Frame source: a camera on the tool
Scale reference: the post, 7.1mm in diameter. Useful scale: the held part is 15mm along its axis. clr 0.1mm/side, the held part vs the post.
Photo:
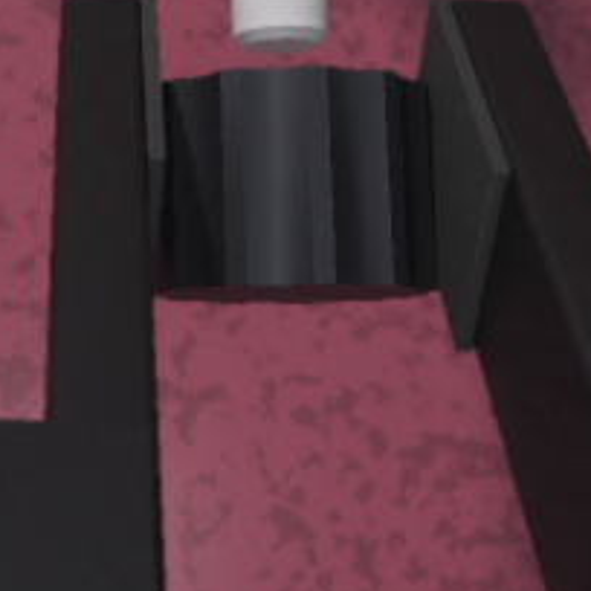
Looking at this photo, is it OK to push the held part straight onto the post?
Yes. It's lined up and straight, so slide it straight on.
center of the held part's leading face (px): (283, 93)
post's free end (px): (281, 46)
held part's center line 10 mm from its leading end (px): (288, 226)
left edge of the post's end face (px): (244, 47)
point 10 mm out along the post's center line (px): (286, 177)
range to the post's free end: 13.1 cm
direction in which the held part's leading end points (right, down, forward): [0.00, -0.98, 0.20]
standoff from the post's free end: 4 mm
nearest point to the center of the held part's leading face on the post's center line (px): (282, 93)
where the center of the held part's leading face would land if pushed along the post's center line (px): (281, 46)
